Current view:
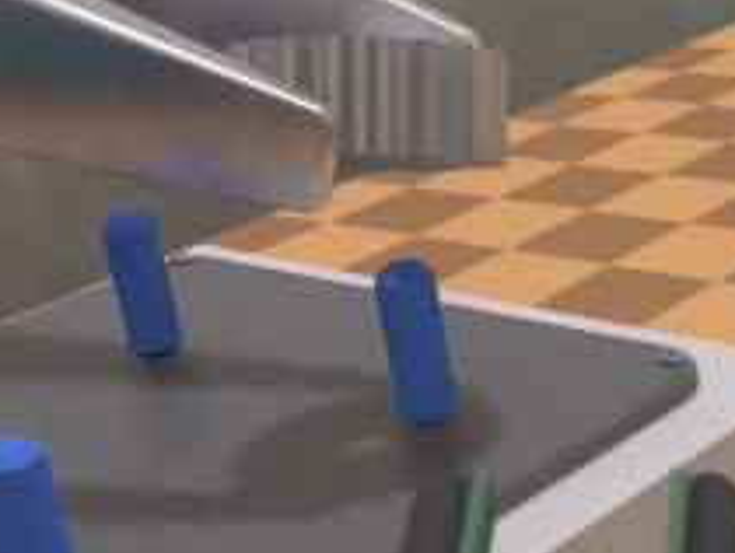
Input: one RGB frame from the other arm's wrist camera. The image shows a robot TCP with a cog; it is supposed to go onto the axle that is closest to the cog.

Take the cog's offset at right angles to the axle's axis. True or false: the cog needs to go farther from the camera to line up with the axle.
True

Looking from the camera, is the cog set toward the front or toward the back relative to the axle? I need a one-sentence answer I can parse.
It is set toward the front.

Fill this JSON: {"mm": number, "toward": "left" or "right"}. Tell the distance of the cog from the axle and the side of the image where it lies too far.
{"mm": 1.9, "toward": "left"}

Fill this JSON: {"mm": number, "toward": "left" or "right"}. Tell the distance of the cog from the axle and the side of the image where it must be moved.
{"mm": 1.9, "toward": "right"}

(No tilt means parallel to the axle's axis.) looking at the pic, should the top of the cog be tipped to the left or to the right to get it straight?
left

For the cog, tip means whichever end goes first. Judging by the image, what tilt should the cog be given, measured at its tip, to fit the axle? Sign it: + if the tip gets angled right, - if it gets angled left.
10°

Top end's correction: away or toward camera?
toward

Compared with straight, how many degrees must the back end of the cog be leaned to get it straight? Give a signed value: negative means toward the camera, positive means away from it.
-19°
